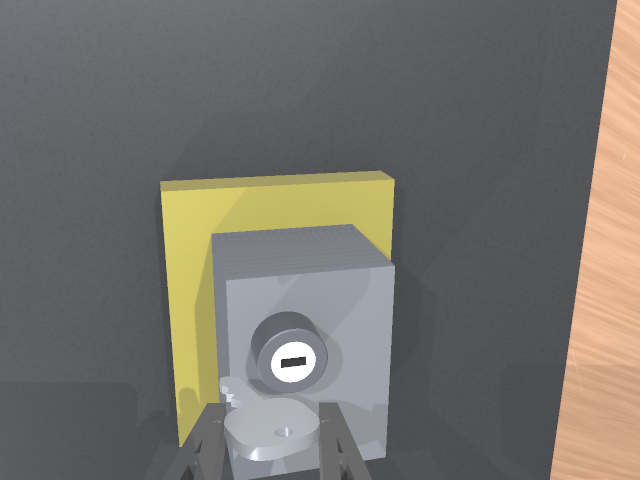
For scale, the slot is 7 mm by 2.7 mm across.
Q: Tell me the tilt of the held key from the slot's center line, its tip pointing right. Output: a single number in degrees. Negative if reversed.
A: -17
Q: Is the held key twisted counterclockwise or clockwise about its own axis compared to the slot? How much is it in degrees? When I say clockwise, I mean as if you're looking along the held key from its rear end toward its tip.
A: 0°
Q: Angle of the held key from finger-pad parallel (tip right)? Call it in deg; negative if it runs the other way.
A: -29
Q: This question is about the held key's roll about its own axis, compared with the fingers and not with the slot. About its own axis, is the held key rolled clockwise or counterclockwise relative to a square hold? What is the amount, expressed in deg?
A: Counterclockwise, 3°
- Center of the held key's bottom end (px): [223, 380]
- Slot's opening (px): [293, 362]
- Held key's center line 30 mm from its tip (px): [274, 429]
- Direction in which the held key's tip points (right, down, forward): [-0.51, -0.18, 0.84]
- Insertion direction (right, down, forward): [-0.25, -0.31, 0.92]
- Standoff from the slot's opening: 1.6 mm
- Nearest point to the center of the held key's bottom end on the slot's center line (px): [294, 365]
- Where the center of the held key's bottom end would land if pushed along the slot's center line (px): [223, 377]
